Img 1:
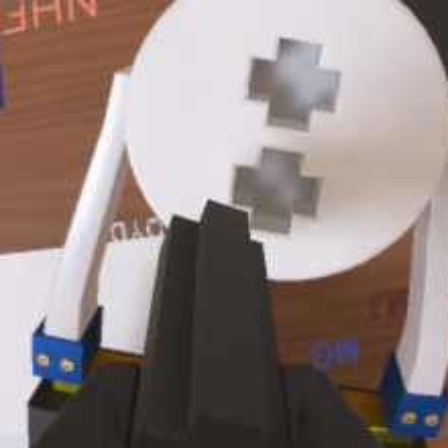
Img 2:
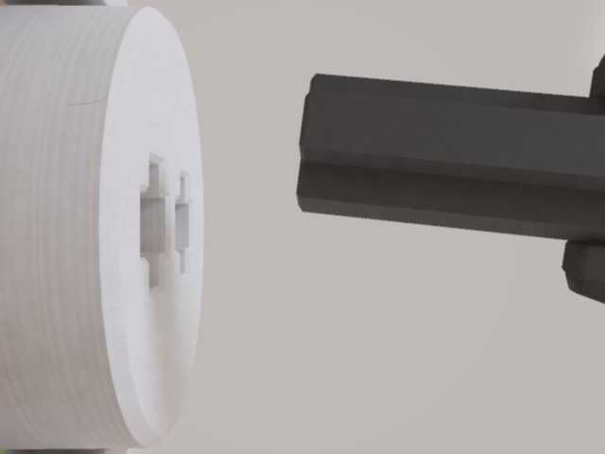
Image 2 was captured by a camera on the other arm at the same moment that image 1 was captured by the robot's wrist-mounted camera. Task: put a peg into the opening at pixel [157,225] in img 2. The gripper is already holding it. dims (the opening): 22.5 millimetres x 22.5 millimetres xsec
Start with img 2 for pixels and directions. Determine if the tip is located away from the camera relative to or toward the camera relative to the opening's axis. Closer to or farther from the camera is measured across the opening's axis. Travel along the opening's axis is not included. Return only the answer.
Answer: toward
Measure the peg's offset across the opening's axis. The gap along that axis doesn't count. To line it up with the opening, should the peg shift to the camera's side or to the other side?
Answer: the other side
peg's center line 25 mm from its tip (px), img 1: (210, 306)
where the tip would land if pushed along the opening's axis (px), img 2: (148, 143)
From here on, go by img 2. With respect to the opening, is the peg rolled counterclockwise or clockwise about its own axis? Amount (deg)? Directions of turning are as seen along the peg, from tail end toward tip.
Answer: 13° clockwise
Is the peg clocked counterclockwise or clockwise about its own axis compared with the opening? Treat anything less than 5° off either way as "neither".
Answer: clockwise
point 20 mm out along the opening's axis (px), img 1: (276, 218)
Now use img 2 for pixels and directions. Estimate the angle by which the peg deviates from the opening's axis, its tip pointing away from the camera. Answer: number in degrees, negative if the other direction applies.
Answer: 6
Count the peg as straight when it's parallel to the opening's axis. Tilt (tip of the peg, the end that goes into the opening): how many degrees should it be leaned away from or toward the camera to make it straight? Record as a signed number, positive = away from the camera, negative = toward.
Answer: -6°
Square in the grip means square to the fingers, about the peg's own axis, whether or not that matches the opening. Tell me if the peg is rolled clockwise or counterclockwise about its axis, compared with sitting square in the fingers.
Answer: clockwise
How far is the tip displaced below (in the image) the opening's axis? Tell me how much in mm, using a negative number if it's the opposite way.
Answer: -14
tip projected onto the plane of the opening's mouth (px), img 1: (221, 208)
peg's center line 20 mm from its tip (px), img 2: (425, 155)
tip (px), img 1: (211, 244)
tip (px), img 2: (304, 143)
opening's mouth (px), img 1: (276, 193)
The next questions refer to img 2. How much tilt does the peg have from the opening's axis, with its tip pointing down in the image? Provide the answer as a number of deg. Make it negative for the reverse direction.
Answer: -6
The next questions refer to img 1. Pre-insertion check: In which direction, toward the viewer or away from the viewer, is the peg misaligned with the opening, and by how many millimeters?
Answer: Away from the viewer, 6 mm
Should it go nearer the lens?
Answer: Yes
